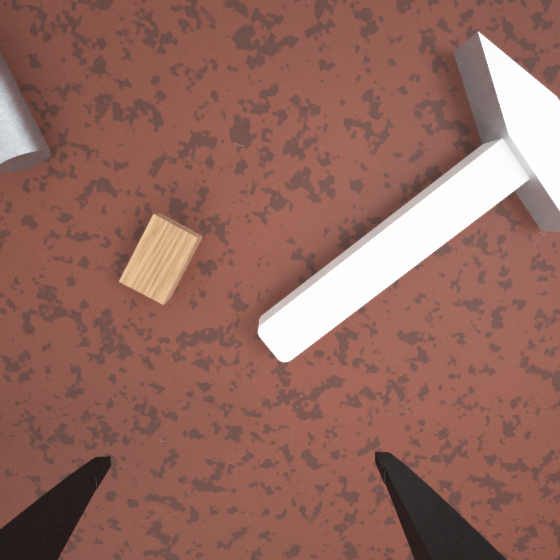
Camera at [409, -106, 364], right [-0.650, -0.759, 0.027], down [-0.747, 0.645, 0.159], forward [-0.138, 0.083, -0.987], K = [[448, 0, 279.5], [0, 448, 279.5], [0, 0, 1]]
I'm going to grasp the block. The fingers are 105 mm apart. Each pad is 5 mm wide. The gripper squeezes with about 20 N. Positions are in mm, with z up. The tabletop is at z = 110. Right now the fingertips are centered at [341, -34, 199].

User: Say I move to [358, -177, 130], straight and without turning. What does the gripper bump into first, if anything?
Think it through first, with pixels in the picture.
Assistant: Path of the gripper's tip: [243, 458] to [436, 192]
Height above the table: 89 mm to 20 mm
After 154 mm, a finger hits the hammer at [550, 195].
Answer: The hammer
